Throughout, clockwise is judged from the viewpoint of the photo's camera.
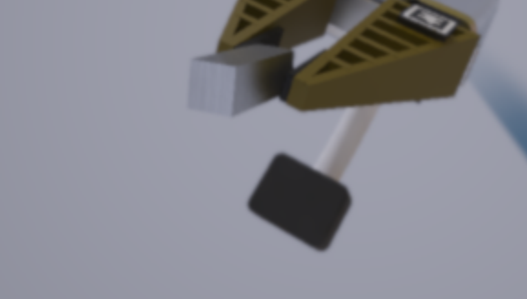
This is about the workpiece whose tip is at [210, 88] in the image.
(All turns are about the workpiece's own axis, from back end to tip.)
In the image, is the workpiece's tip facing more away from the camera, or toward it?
Toward
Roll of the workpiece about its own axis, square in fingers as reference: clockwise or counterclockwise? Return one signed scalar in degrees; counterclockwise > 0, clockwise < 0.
16
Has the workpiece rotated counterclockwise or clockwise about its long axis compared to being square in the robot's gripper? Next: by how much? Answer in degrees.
16 deg counterclockwise
